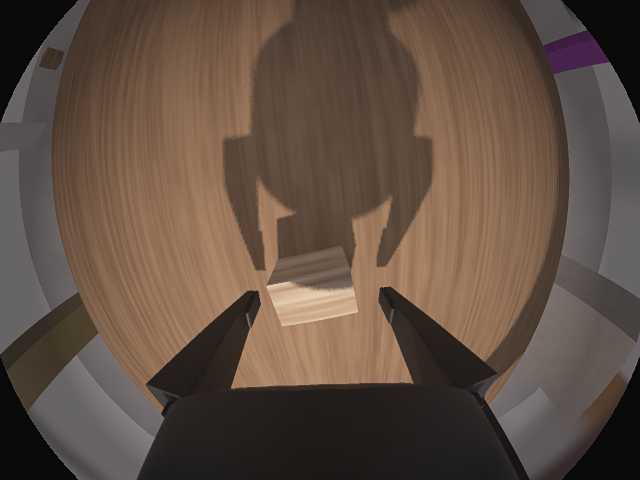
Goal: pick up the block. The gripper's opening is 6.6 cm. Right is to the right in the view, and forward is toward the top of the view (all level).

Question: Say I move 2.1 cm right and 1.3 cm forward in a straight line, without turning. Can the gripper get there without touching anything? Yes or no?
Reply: No
